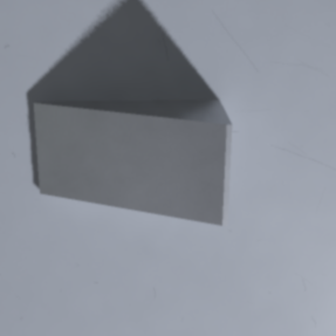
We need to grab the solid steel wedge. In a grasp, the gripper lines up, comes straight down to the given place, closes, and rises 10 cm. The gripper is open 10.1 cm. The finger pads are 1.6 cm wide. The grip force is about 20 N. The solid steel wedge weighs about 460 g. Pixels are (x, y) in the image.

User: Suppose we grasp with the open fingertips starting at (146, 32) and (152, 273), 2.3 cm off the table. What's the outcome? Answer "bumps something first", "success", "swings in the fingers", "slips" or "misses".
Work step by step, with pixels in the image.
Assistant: Way in: clear.
The fingers overlap it by 0.3 cm from their tips.
Width at the pads: 4.1 cm
Once gripped, the pads press on it head-on.
Weight: about 460 g
Center of mass: (153, 156), 0.3 cm horizontally from the middle of where it's gripped
The pads can hold that.
Answer: success
